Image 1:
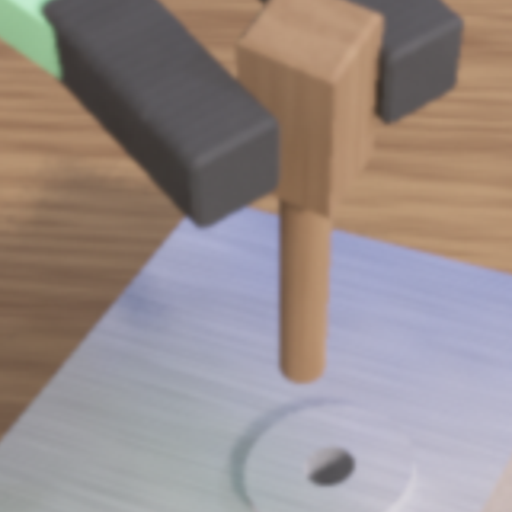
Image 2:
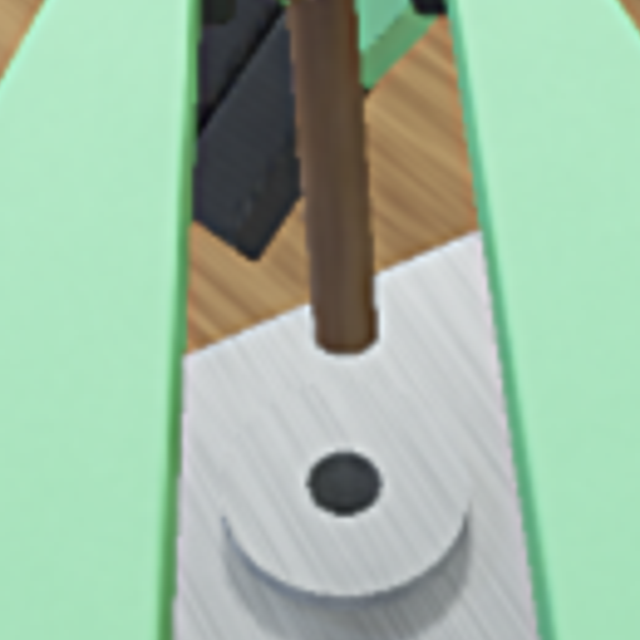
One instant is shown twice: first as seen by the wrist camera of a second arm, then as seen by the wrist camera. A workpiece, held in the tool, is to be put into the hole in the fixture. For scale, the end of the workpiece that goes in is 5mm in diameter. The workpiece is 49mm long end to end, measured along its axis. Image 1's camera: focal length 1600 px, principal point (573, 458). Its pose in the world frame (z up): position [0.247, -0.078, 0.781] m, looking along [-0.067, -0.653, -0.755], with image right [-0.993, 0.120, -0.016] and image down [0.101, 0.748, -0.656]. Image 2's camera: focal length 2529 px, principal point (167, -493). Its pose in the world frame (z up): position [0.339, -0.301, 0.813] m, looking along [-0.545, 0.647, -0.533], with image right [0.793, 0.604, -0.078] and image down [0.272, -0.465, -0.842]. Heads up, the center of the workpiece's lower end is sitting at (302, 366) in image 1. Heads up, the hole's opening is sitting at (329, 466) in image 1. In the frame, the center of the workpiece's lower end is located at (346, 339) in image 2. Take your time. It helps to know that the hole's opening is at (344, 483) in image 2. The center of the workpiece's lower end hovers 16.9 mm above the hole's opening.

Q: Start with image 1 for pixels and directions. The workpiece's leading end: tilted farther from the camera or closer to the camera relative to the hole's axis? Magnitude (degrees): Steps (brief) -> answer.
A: If it were straight, the workpiece would be seen about 45° from end-on
It's seen about 34° from end-on
Its upper end leans 45 - 34 = 11° closer to the camera, so its leading end points farther from the camera
So: Farther, 11 deg
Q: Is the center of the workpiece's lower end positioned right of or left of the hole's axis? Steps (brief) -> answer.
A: Leading end at (302, 366), hole at (329, 466)
Gap along the axis ≈ 16.9 mm
Pushed straight in, it lands at (323, 469)
Its miss has a component of 6.8 px left
Scale that way ≈ 8.85 px/mm
Offset = 6.8 / 8.85 = 0.8 mm
So: Left
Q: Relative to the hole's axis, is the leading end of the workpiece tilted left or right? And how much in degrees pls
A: Left, 7 deg
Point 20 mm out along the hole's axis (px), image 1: (304, 342)
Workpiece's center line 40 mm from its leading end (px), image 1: (308, 103)
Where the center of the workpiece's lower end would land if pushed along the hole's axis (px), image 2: (355, 483)
